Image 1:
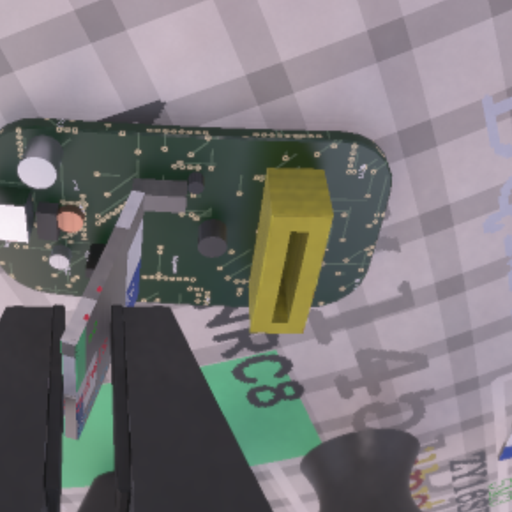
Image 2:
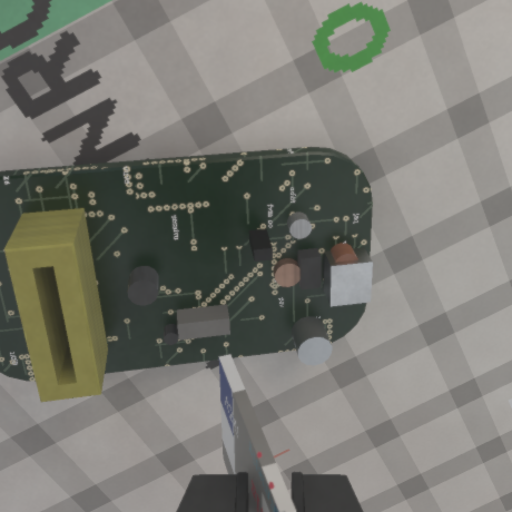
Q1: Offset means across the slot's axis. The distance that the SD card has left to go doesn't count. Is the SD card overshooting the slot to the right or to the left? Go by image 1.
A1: left
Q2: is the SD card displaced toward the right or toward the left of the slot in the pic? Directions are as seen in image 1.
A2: toward the left
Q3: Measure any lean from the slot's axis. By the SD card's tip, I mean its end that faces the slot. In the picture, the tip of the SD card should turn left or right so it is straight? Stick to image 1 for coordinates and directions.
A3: left
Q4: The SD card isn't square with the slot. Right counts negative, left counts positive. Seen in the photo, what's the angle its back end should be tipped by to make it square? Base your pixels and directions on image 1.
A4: -10°
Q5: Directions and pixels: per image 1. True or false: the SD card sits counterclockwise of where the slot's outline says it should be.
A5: False.
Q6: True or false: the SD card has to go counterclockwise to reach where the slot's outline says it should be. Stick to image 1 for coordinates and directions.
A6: True.
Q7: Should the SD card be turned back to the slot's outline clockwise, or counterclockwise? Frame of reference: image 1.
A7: counterclockwise
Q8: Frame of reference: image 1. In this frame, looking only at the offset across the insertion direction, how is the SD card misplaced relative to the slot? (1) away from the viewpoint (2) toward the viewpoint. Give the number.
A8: 2
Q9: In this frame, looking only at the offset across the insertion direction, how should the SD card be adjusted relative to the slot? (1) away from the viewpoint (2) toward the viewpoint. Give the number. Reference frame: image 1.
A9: 1
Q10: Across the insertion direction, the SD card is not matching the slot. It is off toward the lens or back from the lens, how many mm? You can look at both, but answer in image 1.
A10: Toward the lens, 17.7 mm.
